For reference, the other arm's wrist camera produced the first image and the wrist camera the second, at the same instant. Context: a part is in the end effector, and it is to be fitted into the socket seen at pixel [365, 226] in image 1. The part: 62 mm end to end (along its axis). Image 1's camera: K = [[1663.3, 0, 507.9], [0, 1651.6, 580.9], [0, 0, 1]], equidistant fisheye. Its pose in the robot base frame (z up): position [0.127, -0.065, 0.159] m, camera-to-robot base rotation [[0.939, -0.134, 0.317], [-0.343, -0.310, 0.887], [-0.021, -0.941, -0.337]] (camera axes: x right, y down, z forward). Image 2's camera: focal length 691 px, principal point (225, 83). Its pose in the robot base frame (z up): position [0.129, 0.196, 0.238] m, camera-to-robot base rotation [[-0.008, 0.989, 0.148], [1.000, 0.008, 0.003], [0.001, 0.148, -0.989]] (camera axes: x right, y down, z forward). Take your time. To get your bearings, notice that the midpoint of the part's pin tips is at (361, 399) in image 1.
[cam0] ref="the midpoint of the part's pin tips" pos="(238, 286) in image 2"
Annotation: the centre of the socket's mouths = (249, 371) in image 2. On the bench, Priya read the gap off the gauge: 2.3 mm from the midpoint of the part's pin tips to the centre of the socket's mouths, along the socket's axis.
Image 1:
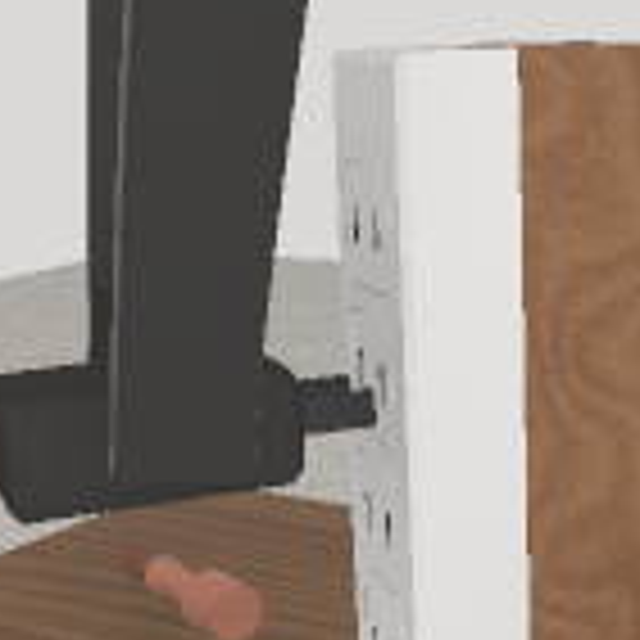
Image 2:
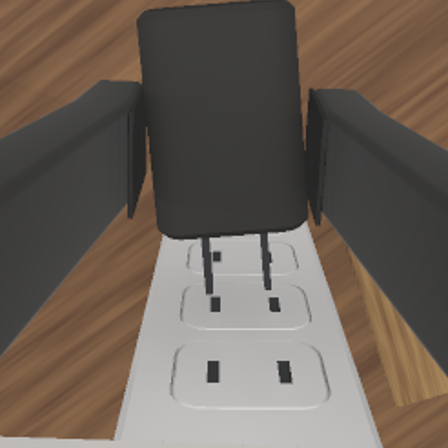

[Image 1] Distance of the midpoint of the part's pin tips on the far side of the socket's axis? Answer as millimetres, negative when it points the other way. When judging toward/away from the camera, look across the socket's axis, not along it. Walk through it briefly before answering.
Image 1: leading end at (361, 399), socket at (365, 226)
Image 2: leading end at (238, 286), socket at (249, 371)
Let g be the gap along the axis, d the offset away from image 1's camera, and s the offset downward in image 1
s ≈ 29.1 mm
In image 1 it looks 2.9 mm out along the axis: 0.97 g + 0.26 d - 0.01 s = 2.9
In image 2 it looks -2.5 mm across the axis (right is positive): 0.97 d - 0.23 s = -2.5
Solving: g = 2.1 mm, d = 4.3 mm
Answer: 4.3
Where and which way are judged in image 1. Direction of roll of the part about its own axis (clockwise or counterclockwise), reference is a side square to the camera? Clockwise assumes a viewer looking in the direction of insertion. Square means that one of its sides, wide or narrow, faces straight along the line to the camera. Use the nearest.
Clockwise
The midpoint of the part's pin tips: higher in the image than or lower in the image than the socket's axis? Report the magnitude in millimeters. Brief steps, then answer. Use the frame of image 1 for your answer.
Leading end at (361, 399), socket at (365, 226)
Gap along the axis ≈ 2.3 mm
Pushed straight in, it lands at (374, 398)
Its miss has a component of 172.3 px down in the image
Scale that way ≈ 5.91 px/mm
Offset = 172.3 / 5.91 = 29.2 mm
Answer: 29.2 mm lower
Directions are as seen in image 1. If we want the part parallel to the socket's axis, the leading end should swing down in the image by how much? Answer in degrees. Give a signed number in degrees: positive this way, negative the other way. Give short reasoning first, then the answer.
Leading end at (361, 399)
50 mm back along its center line: (70, 438)
If it were straight, that would be at (66, 433)
The difference has a component of 3.9 px down in the image
At about 6.15 px/mm, that's 3.9 / 6.15 = 0.6 mm
Its rear end leans asin(0.6 / 50) = 1° that way, so its leading end points up in the image
Answer: 1
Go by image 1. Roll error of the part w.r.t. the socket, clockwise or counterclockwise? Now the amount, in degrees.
0°
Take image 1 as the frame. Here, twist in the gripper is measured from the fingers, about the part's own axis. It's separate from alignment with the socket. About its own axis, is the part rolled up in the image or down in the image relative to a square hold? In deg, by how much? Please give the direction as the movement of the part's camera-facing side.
0°
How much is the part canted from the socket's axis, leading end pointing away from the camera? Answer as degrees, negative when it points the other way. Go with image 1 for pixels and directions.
5
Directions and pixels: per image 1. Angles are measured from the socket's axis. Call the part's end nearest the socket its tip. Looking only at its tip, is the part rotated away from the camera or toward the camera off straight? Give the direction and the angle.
Away from the camera, 5°
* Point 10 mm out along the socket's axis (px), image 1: (306, 230)
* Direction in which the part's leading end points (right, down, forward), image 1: [0.90, -0.16, 0.40]
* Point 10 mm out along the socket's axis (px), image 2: (249, 319)
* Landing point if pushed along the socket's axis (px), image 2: (238, 296)
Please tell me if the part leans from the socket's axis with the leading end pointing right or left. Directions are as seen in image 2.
Right
